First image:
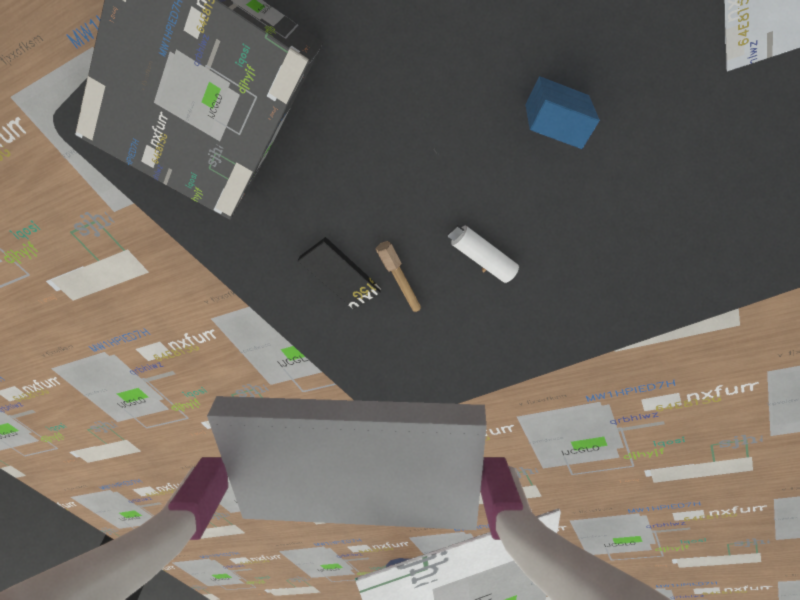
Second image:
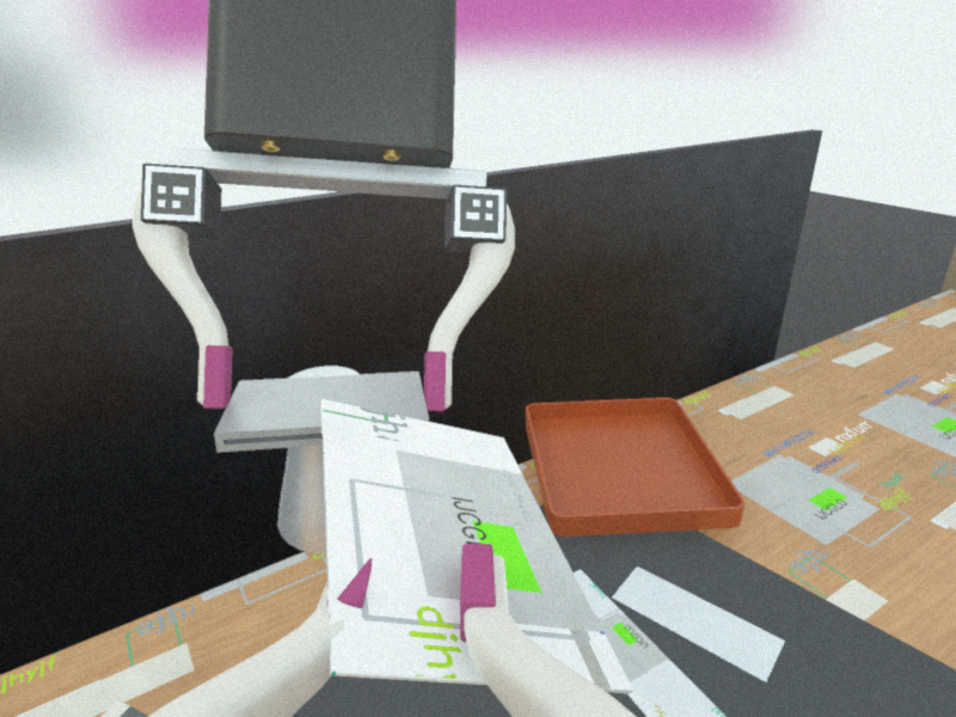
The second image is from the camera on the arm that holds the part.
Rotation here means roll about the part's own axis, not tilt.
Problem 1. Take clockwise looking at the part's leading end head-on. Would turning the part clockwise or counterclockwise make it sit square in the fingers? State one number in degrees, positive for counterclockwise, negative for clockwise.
-21.2

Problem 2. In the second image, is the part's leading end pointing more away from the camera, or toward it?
Away

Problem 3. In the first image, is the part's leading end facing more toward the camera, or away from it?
Toward
